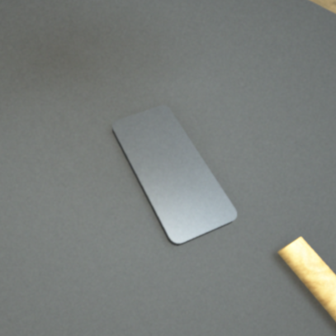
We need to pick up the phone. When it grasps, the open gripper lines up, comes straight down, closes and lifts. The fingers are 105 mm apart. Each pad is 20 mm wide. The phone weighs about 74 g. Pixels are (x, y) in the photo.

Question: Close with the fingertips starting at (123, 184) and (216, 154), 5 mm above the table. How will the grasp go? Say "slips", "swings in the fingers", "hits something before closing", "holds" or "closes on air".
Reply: holds
